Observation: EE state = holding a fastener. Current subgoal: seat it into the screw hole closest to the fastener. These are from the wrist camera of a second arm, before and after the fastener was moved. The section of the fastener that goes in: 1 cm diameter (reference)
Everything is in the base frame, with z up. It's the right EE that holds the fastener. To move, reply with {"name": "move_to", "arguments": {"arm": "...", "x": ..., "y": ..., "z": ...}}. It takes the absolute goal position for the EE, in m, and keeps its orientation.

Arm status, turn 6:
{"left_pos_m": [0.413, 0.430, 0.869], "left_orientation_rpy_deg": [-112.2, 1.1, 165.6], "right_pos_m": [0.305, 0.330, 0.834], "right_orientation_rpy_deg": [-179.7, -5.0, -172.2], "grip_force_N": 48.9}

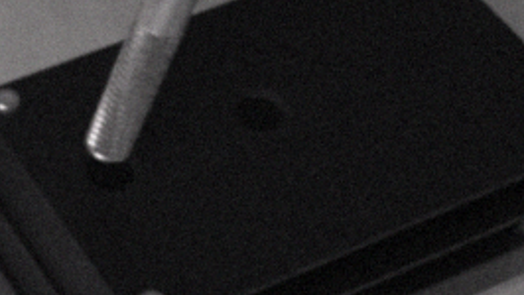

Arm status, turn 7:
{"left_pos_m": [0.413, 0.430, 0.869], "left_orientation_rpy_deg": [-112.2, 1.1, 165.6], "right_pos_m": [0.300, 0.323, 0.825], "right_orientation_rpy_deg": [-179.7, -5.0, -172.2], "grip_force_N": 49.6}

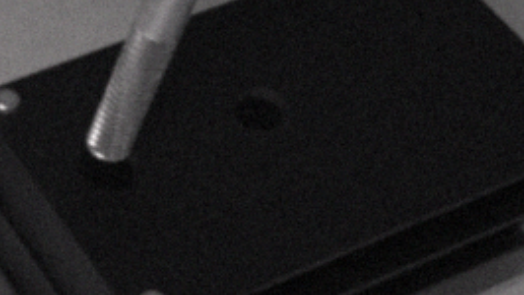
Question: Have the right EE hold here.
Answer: {"name": "move_to", "arguments": {"arm": "right", "x": 0.300, "y": 0.323, "z": 0.825}}
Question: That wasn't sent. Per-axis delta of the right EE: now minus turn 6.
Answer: [-0.005, -0.007, -0.009]
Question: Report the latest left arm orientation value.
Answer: [-112.2, 1.1, 165.6]
